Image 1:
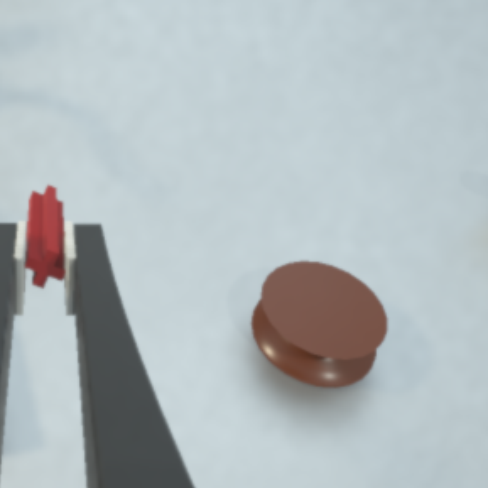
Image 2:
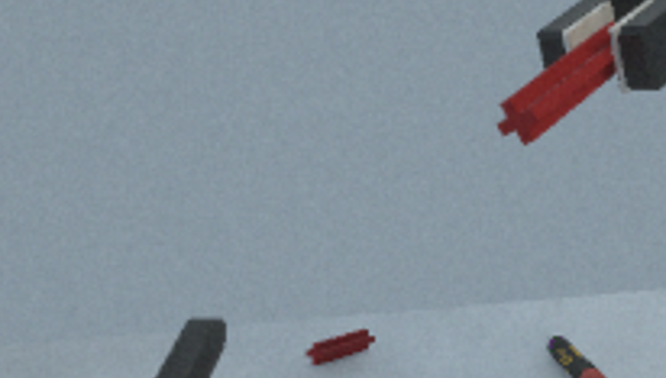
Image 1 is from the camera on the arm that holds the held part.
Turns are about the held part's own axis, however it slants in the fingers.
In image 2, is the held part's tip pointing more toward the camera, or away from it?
Toward
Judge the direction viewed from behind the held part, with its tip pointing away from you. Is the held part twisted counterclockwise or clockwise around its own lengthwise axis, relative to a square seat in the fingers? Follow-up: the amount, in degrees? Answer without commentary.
Clockwise, 21 degrees
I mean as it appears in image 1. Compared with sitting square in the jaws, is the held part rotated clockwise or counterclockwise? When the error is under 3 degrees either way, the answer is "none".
Clockwise
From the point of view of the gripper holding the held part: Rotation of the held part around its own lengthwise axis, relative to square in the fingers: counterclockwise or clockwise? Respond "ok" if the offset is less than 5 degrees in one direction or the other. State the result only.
Clockwise
